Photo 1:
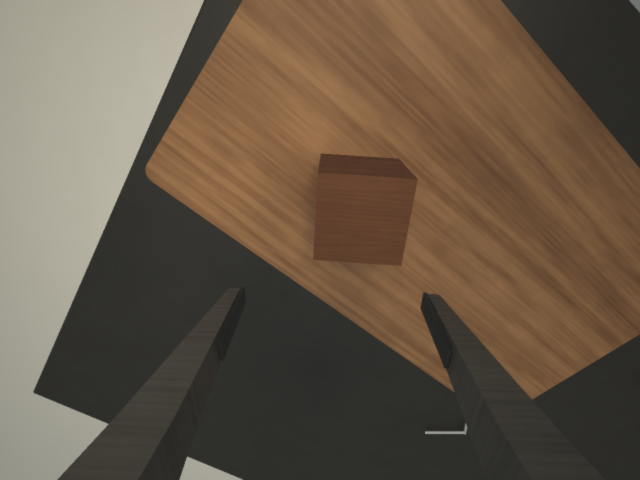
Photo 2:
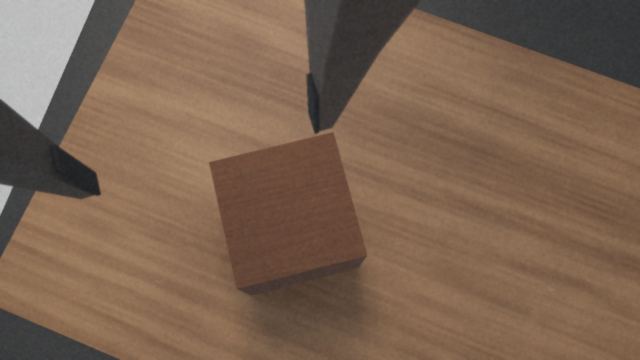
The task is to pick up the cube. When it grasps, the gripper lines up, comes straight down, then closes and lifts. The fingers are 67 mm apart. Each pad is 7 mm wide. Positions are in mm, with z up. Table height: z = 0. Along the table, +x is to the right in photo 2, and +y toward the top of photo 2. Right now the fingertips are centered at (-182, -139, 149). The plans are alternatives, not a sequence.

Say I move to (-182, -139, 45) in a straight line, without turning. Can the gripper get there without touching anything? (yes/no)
no

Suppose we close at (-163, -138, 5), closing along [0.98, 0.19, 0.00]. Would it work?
Yes

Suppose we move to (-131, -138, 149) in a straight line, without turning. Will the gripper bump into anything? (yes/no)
no

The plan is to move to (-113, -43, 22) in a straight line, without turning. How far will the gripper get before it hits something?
All the way

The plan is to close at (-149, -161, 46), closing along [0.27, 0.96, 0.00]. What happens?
A finger hits the cube on the way in.

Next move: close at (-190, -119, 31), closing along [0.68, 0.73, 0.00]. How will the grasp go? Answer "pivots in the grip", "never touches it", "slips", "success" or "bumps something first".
slips
